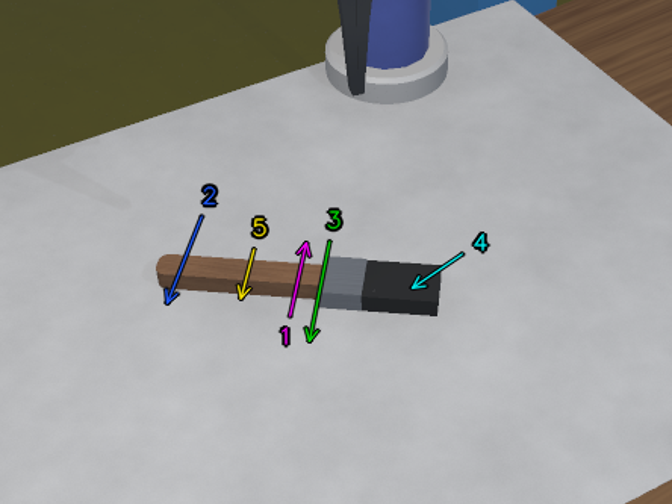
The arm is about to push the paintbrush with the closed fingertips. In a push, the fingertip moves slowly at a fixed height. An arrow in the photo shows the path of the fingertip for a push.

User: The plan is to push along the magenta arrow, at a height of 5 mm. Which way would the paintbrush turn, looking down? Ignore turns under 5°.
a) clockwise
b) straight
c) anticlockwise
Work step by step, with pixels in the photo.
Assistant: The push goes from (290, 316) to (306, 243).
In the photo, it goes mostly up.
The center of mass is at (314, 281).
The push's line passes left of the center of mass.
Pushing up, left of the center of mass, turns it clockwise.
Answer: a
